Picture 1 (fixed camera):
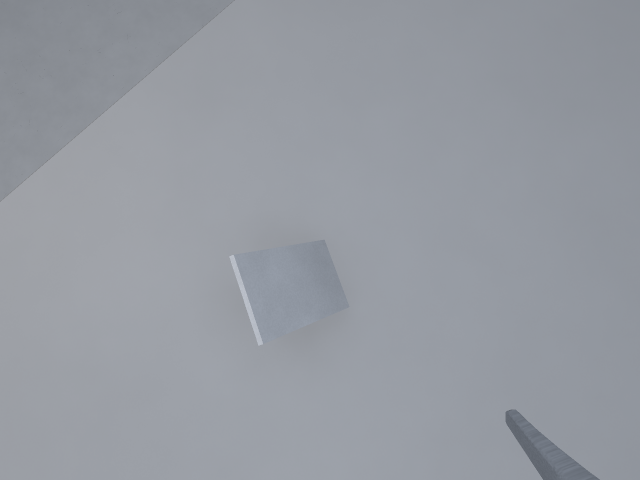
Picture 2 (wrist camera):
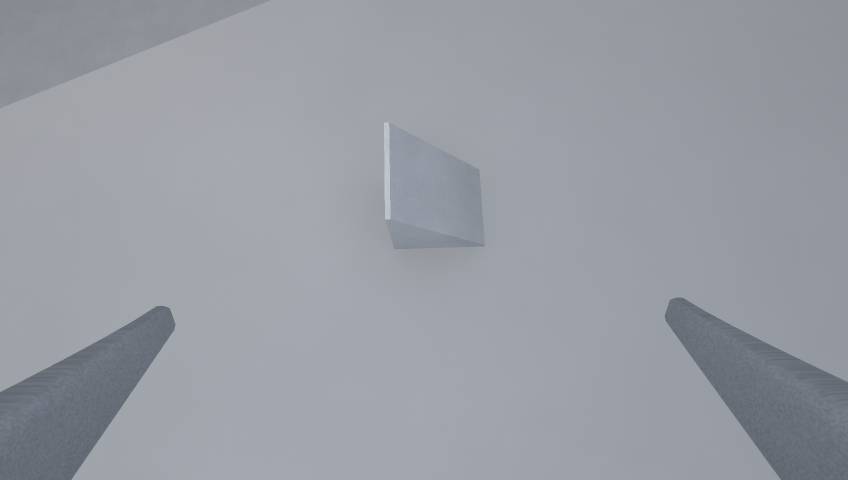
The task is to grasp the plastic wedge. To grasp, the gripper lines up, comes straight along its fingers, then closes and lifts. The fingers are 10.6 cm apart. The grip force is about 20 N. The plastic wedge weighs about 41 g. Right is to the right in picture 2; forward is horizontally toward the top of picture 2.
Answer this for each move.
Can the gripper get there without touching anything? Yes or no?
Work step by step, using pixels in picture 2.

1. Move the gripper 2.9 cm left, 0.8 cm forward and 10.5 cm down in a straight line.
Path of the gripper's tip: (421, 312) to (360, 308)
Height above the table: 10.0 cm to -0.4 cm
After 10.3 cm, a finger hits the table at (243, 315).
Answer: No
